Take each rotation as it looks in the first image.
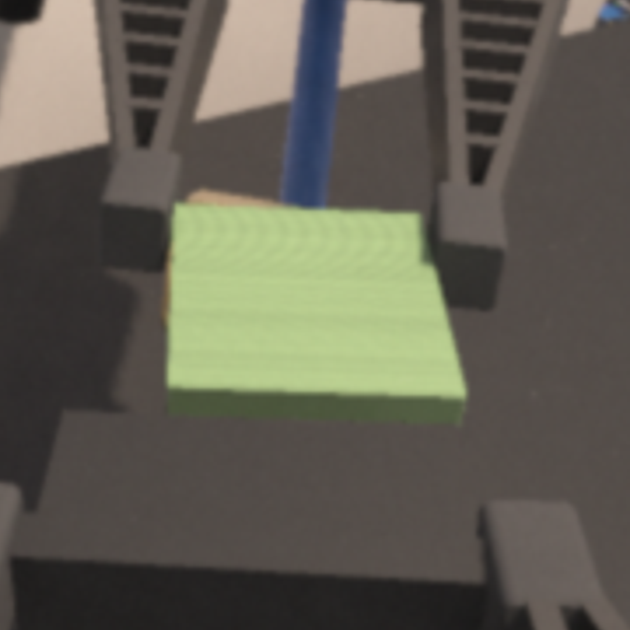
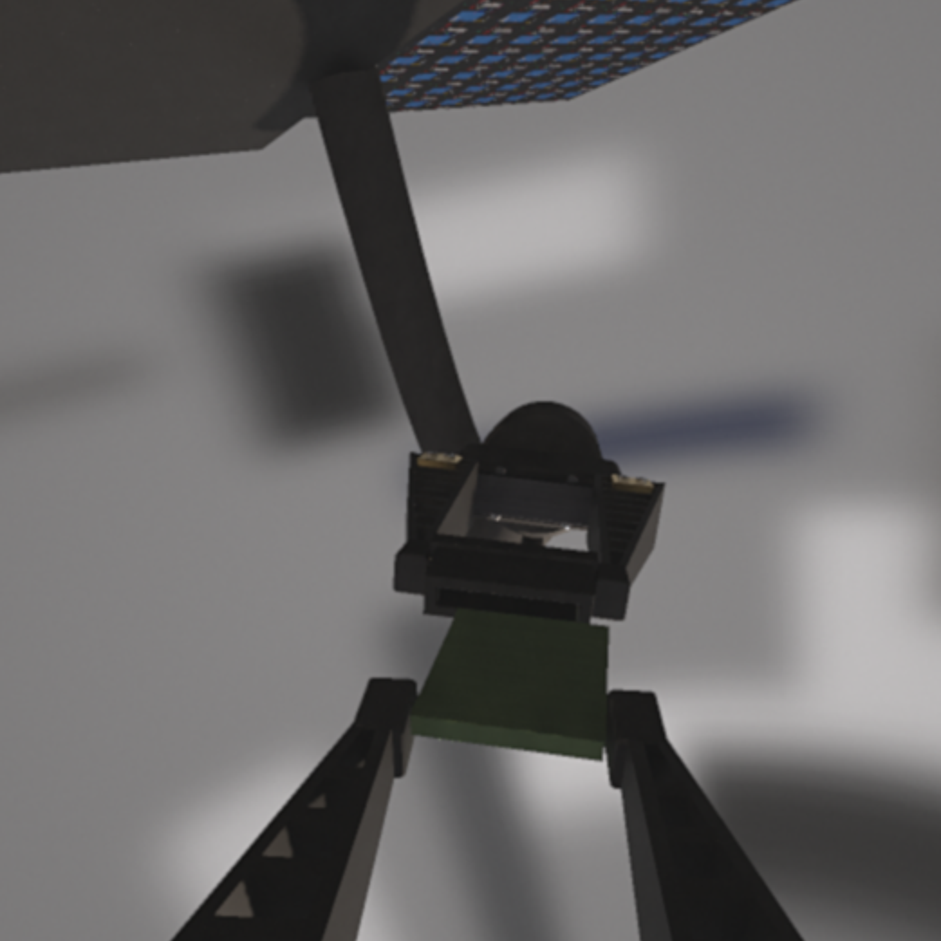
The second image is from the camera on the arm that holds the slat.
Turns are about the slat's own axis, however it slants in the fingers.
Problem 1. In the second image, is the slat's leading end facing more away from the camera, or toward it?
Away
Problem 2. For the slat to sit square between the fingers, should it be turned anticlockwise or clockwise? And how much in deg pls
0°
